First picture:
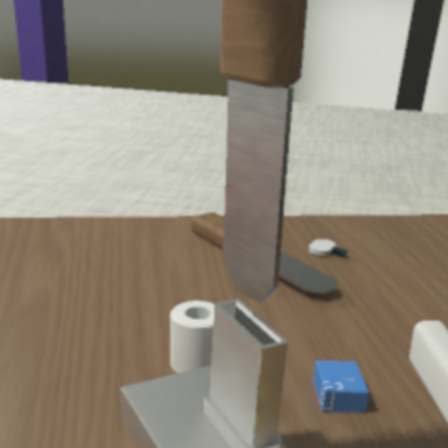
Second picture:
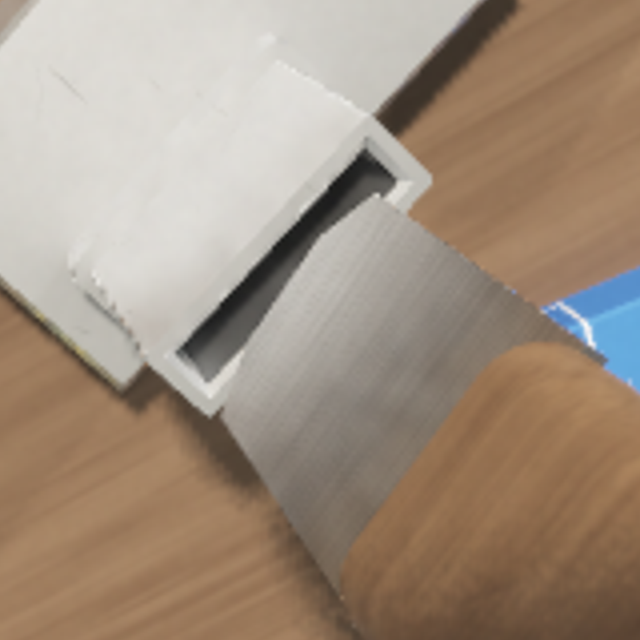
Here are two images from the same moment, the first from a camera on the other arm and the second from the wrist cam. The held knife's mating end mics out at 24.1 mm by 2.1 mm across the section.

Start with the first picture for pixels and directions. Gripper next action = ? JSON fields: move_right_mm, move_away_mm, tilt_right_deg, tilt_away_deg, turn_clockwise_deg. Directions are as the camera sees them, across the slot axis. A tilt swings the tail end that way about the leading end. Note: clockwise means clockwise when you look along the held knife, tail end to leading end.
{"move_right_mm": 1.0, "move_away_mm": 2.4, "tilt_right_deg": 1, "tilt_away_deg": 1, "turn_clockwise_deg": 10}
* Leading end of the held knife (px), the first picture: (248, 295)
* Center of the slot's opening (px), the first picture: (249, 321)
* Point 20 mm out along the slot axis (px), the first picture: (253, 266)
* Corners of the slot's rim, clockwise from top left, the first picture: (222, 305), (236, 302), (278, 340), (264, 343)
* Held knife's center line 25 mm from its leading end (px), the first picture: (252, 220)
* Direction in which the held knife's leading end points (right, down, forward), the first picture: [-0.01, 0.87, 0.49]
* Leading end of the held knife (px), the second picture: (286, 294)
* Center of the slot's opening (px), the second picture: (286, 270)
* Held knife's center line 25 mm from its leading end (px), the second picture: (348, 359)
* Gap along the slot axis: 10.9 mm
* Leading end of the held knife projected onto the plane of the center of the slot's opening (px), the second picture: (261, 268)
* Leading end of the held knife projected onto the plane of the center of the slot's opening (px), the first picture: (245, 325)
